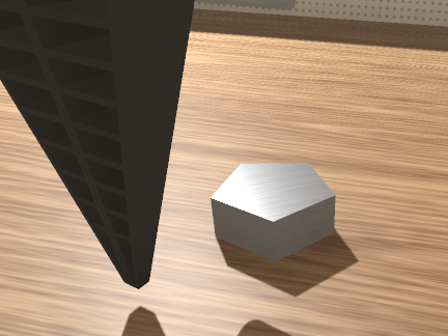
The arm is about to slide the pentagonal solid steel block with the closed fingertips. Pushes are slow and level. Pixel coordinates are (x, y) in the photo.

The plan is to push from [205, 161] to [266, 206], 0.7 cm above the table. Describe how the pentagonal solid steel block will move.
It slides along with almost no turn.
